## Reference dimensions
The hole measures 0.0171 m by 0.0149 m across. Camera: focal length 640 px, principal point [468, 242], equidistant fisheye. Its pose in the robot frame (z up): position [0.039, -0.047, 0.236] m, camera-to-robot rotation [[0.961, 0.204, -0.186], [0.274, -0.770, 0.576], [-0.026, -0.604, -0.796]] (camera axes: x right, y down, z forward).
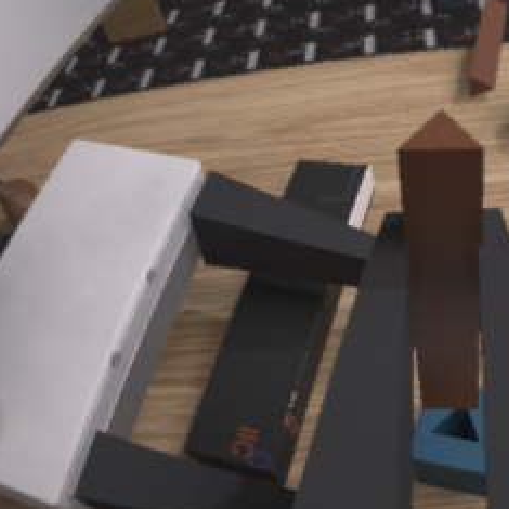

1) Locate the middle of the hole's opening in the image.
[458, 424]

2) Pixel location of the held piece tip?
[449, 395]

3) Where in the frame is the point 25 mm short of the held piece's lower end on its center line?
[447, 344]

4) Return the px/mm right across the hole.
3.0

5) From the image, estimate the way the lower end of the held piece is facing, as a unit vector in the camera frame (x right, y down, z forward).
[0.00, 0.72, 0.69]

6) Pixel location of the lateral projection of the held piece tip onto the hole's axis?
[453, 385]

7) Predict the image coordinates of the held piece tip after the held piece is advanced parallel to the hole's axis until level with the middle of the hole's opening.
[454, 434]

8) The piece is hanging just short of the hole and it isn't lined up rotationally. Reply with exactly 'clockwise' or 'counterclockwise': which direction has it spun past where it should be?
counterclockwise

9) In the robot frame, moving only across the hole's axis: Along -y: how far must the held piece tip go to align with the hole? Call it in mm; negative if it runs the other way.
-4

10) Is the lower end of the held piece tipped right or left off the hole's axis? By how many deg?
left, 3°

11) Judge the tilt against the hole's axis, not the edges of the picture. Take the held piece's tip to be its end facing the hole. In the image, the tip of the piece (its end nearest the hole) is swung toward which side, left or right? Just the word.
left

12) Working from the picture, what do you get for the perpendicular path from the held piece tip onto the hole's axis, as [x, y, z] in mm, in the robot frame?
[0.1, 3.6, 0.0]

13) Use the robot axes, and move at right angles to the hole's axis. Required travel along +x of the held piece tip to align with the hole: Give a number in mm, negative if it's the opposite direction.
0

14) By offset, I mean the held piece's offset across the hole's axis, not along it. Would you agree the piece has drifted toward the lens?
Yes

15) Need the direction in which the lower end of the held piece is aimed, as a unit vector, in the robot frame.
[0.02, -0.16, -0.99]

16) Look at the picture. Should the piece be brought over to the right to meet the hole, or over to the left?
right

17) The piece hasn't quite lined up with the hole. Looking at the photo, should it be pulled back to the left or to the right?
It should be pulled back to the right.

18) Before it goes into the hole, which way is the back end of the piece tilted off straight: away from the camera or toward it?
The back end is tilted 9° away from the camera.

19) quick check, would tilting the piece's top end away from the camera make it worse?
yes
